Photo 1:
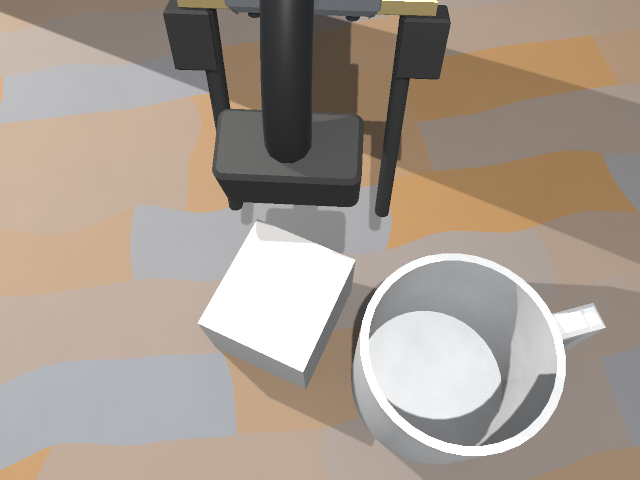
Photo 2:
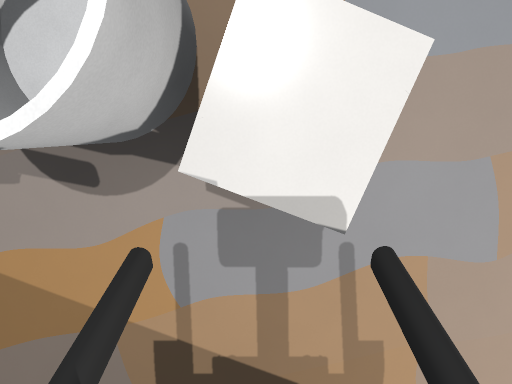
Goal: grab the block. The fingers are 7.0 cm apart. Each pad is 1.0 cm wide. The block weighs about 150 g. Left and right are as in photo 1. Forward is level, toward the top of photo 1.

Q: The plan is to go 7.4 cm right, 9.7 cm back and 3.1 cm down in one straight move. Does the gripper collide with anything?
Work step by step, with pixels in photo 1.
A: Path of the gripper's tip: (308, 209) to (454, 406)
Height above the table: 4.7 cm to 1.5 cm
After 1.2 cm, a finger hits the block at (254, 225).
Answer: Yes
